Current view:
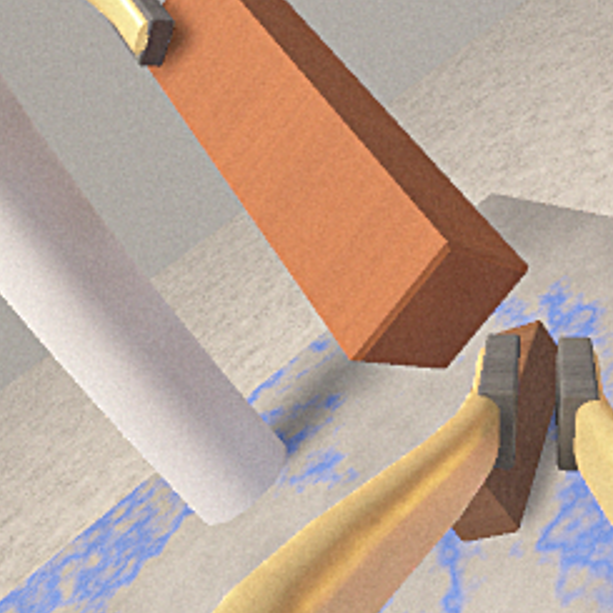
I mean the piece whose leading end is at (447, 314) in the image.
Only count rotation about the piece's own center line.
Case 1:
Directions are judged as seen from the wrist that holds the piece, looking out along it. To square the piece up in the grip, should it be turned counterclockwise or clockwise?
clockwise
